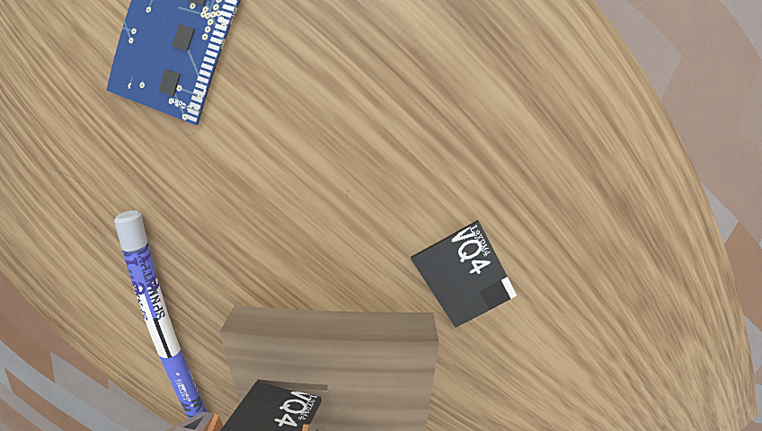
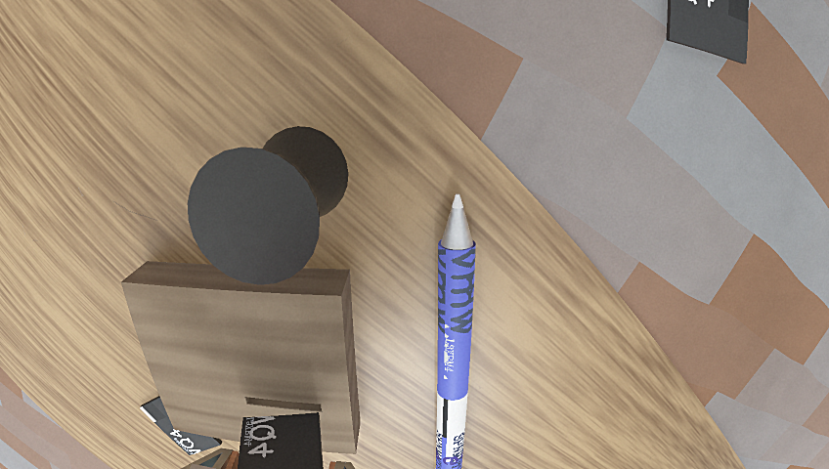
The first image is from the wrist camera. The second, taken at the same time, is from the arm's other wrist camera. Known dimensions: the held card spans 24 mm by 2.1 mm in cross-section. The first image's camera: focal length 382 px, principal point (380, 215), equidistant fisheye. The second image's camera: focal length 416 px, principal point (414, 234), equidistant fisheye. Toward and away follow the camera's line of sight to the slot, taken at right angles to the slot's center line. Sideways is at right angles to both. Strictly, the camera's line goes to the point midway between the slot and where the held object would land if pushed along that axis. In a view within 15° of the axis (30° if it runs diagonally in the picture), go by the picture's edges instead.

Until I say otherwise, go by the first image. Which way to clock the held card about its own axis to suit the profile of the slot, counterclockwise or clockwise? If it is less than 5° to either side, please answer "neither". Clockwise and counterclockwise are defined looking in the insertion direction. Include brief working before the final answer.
Across its leading end, its midline runs from (256, 383) to (321, 398)
Matched to the slot, that would run from (256, 382) to (321, 399)
So it's rolled about 1° counterclockwise
=> neither
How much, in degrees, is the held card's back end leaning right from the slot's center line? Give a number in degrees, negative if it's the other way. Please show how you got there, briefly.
Leading end at (288, 391)
10 mm back along its center line: (275, 411)
If it were straight, that would be at (282, 413)
The difference has a component of 7.0 px left
At about 3.17 px/mm, that's 7.0 / 3.17 = 2.2 mm
Its back end leans asin(2.2 / 10) = 13° that way, so its leading end points right
=> -13
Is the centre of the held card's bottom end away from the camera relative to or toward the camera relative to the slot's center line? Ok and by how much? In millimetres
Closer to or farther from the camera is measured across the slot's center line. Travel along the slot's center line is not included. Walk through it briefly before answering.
The first image: leading end at (288, 391), slot at (291, 385)
The second image: leading end at (281, 417), slot at (282, 404)
Let g be the gap along the axis, d the offset away from the first image's camera, and s the offset to the right in the first image
s ≈ -0.7 mm
In the first image it looks 2.1 mm out along the axis: 0.75 g + 0.67 d = 2.1
In the second image it looks 3.9 mm out along the axis: 0.74 g - 0.67 d + 0.08 s = 3.9
Solving: g = 4.1 mm, d = -1.4 mm
=> 1.4 mm toward
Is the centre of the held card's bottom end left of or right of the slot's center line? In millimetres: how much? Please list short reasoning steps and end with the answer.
Leading end at (288, 391), slot at (291, 385)
Gap along the axis ≈ 4.1 mm
Pushed straight in, it lands at (290, 382)
Its miss has a component of 2.0 px left
Scale that way ≈ 2.91 px/mm
Offset = 2.0 / 2.91 = 0.7 mm
=> 0.7 mm left
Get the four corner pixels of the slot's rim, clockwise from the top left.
(256, 379), (327, 385), (327, 391), (257, 385)
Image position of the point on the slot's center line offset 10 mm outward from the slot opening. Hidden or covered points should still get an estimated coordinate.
(286, 406)
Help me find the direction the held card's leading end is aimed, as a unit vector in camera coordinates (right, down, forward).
[0.21, -0.30, 0.93]
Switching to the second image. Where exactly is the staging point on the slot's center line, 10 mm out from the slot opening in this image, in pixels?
(274, 427)
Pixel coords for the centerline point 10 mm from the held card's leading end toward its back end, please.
(280, 441)
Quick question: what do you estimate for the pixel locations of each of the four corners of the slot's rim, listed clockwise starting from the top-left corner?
(245, 397), (320, 404), (321, 411), (247, 403)
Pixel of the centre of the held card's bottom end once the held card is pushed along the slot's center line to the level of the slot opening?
(284, 408)
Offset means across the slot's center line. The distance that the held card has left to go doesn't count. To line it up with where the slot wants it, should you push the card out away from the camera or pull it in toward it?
Pull in
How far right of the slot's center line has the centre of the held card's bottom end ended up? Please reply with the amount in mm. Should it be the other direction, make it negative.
0.8
